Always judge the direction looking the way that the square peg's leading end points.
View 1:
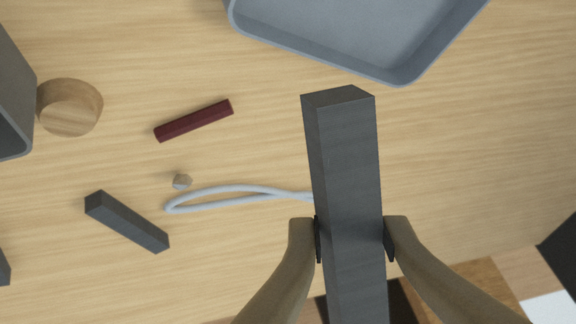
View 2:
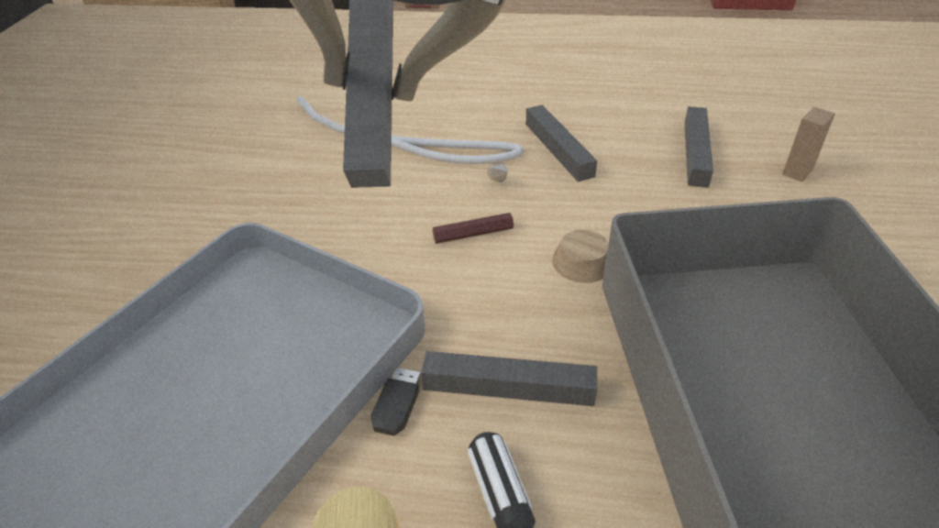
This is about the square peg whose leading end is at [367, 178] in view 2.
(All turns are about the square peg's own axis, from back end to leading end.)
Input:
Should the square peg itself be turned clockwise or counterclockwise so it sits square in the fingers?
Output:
counterclockwise
